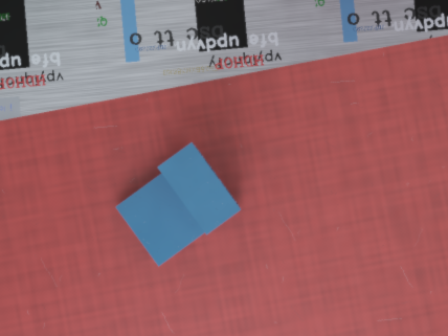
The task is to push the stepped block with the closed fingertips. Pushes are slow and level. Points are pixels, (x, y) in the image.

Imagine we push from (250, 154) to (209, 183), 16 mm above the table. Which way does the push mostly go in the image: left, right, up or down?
left

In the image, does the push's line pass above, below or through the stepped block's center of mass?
Through it

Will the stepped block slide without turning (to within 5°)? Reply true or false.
true
